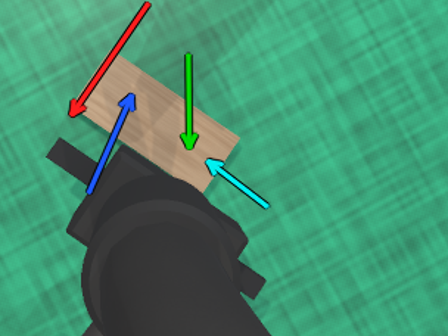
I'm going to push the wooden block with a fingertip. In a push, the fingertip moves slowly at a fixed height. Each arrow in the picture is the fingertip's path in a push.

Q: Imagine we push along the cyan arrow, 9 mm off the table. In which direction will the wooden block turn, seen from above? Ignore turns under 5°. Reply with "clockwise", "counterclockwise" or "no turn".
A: no turn
